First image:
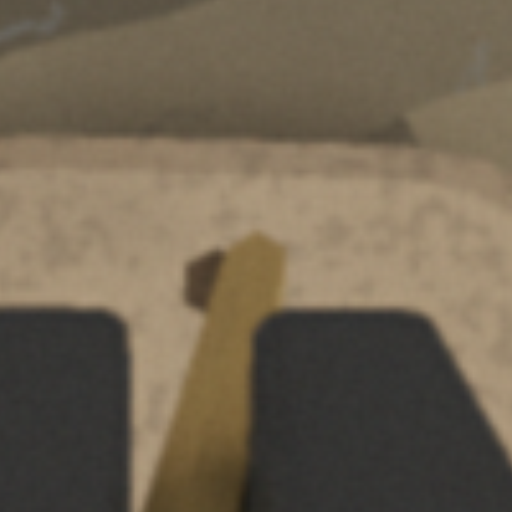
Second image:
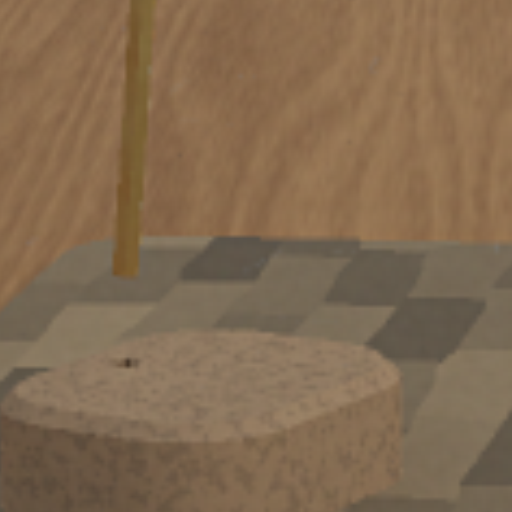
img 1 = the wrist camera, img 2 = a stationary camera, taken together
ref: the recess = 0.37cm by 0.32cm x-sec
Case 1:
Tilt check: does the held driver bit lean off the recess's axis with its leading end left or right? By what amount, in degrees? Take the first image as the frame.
left, 1°
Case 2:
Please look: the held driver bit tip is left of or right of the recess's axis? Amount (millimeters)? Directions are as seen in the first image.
right, 2 mm
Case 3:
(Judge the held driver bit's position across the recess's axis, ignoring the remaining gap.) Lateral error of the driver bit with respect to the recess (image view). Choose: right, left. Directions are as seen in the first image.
Right
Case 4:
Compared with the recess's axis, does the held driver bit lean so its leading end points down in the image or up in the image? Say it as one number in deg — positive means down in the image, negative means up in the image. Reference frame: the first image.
-5
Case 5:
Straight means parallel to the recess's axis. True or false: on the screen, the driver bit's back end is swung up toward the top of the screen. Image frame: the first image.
False
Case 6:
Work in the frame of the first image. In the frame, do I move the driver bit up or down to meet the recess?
down
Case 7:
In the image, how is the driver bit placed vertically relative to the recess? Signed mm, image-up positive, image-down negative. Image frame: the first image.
+1 mm
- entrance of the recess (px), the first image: (215, 284)
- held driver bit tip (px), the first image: (257, 263)
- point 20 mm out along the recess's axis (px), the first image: (189, 305)
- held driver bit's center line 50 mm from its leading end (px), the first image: (207, 466)
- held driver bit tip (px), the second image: (125, 274)
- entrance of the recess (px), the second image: (125, 363)
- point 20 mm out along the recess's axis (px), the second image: (121, 180)
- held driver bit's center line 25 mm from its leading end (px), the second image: (139, 48)
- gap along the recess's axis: 9 mm
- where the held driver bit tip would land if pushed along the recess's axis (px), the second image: (126, 357)
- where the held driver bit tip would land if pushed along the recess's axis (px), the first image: (265, 256)
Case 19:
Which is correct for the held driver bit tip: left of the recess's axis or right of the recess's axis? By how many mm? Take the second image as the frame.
0 mm
